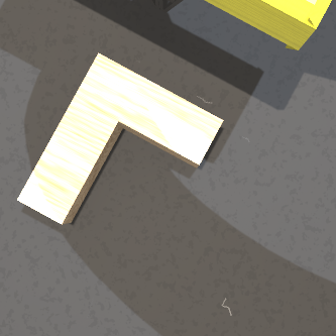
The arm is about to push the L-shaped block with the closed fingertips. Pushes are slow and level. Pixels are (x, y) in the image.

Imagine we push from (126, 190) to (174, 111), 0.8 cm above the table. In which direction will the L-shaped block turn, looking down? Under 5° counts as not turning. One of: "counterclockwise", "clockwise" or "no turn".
counterclockwise
